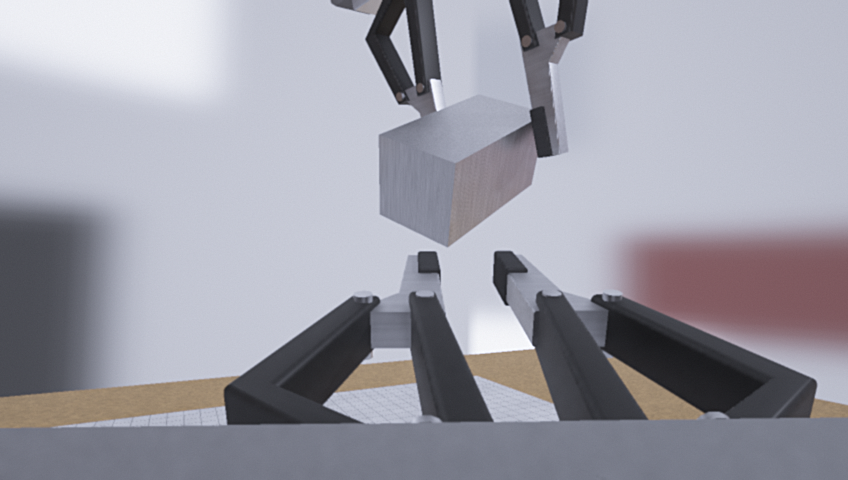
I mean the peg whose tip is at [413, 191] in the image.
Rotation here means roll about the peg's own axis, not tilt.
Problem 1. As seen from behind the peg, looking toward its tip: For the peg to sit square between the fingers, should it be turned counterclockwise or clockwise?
clockwise
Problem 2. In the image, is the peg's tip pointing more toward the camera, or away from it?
toward
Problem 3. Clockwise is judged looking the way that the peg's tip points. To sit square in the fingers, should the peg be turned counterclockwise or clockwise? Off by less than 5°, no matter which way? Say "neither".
clockwise
